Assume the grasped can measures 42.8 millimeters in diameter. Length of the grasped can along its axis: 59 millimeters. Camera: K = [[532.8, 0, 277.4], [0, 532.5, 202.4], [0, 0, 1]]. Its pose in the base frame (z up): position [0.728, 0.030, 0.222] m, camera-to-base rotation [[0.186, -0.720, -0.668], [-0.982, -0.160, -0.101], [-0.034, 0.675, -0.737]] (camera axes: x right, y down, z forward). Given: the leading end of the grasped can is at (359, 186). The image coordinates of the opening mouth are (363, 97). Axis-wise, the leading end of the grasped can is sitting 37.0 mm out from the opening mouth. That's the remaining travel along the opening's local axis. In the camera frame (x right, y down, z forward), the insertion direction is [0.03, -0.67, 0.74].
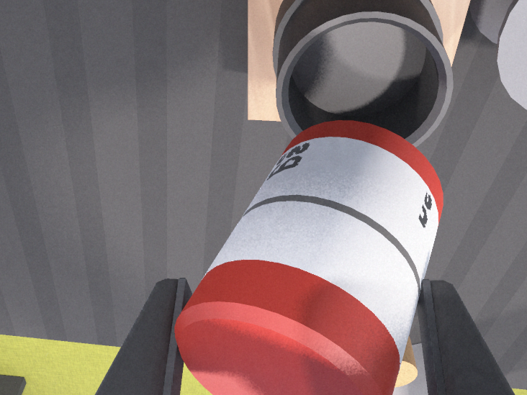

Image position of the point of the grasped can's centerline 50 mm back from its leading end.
(288, 345)
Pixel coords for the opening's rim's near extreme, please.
(353, 26)
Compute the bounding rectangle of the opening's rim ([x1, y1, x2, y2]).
[288, 25, 439, 156]
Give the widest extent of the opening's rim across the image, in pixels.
153 px
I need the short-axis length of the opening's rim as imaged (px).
129 px
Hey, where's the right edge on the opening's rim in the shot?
(439, 84)
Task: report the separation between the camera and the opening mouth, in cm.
16.8 cm
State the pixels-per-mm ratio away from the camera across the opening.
2.8
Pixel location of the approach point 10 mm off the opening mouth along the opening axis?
(365, 115)
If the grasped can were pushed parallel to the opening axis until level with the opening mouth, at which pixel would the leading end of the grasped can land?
(350, 108)
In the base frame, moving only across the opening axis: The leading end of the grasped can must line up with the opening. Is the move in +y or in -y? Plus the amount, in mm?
-y, 2.7 mm
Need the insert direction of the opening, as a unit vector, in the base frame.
[0.00, 0.00, -1.00]
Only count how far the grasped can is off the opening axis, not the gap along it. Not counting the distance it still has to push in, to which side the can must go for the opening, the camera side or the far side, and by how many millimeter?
To the camera side, 3.3 mm.
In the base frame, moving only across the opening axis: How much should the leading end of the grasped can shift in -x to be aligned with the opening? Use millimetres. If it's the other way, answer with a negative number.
-4.8
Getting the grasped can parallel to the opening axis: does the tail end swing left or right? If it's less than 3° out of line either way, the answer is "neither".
right
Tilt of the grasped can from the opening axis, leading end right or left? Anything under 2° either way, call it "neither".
right
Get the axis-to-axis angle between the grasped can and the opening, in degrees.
21°
